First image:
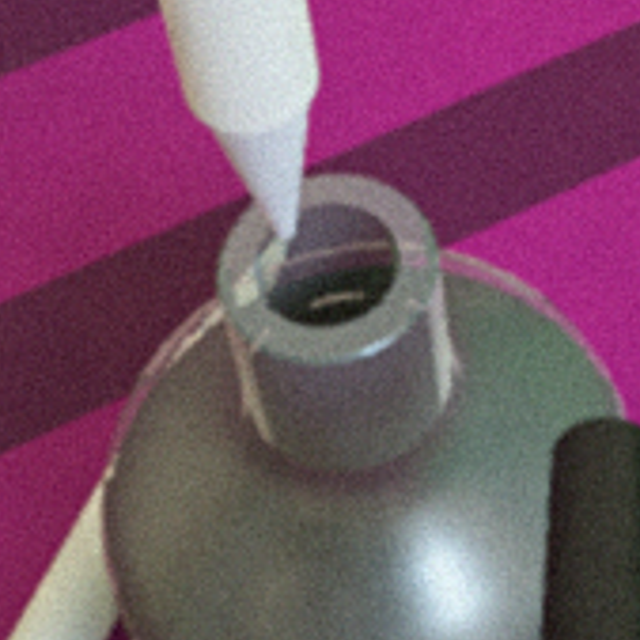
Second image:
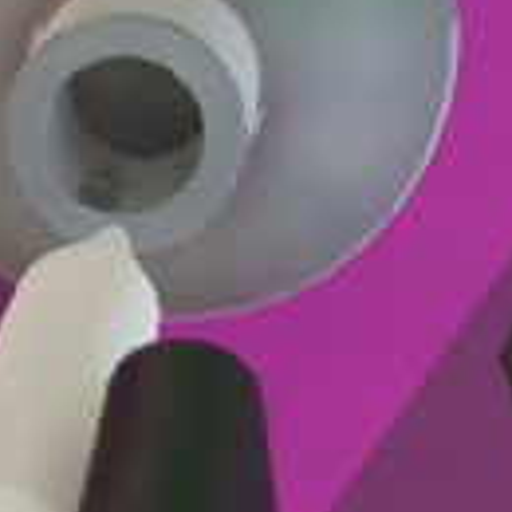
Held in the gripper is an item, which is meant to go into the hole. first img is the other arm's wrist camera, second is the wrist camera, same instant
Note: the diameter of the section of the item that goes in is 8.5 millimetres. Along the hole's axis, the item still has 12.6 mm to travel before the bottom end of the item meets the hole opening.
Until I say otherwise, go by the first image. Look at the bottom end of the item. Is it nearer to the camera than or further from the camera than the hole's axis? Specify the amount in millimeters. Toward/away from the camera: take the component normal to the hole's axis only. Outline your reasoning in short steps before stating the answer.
The first image: tip at (284, 229), hole at (326, 263)
The second image: tip at (114, 237), hole at (123, 135)
Let g be the gap along the axis, d the offset away from the first image's camera, and s the offset to the right in the first image
s ≈ -2.9 mm
In the first image it looks 3.4 mm out along the axis: 0.54 g + 0.84 d + 0.01 s = 3.4
In the second image it looks 2.2 mm across the axis (right is positive): -0.89 d + 0.46 s = 2.2
Solving: g = 12.5 mm, d = -4.0 mm
So: Nearer, 4.0 mm

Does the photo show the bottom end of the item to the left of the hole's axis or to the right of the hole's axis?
Left

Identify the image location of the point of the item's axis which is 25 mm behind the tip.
(242, 40)

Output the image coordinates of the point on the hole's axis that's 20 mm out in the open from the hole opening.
(300, 131)

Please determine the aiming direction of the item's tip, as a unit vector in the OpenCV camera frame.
[0.01, 0.64, 0.77]

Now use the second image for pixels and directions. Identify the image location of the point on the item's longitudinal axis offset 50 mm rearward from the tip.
(30, 466)

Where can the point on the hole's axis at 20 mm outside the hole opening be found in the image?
(98, 197)

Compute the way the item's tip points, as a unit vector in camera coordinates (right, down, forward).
[-0.05, -0.07, 1.00]

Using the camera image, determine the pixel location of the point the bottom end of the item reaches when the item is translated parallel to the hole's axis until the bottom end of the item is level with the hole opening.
(129, 195)

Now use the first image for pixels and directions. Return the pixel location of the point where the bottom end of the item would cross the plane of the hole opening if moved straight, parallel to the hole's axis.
(302, 309)
